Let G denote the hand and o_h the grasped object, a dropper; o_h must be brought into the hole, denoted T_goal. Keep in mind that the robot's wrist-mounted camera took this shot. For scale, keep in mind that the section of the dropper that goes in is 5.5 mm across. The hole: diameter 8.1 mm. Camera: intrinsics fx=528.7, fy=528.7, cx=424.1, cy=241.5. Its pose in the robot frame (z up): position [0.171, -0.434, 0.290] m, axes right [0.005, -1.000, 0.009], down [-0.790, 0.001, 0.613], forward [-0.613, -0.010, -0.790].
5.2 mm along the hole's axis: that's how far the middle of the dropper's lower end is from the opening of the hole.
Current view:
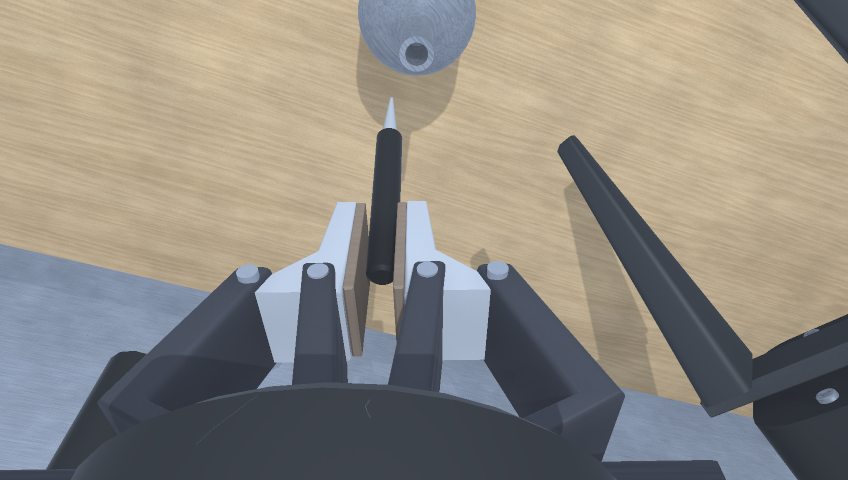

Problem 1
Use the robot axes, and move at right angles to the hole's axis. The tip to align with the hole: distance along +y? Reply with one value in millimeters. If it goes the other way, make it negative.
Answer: -9.0

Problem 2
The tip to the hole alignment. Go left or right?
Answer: right

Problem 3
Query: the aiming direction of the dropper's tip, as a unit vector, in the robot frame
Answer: [0.20, 0.00, -0.98]

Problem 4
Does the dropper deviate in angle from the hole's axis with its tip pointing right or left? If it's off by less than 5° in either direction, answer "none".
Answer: none

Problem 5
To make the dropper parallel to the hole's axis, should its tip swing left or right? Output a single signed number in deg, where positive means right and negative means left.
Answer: 1.0

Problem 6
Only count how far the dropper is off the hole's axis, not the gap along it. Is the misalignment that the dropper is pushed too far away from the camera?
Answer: Yes

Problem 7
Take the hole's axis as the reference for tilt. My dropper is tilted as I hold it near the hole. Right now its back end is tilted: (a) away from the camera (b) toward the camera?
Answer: a

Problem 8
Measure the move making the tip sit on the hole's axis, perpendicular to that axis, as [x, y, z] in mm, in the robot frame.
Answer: [14.0, -9.0, 0.0]
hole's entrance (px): (416, 54)
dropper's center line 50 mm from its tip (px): (386, 196)
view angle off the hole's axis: 18.3°
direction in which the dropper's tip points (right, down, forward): [-0.01, -0.76, 0.65]
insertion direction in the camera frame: [-0.01, -0.61, 0.79]
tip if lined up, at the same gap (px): (416, 59)
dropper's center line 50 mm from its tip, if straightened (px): (384, 168)
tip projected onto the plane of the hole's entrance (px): (392, 92)
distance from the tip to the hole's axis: 16.7 mm
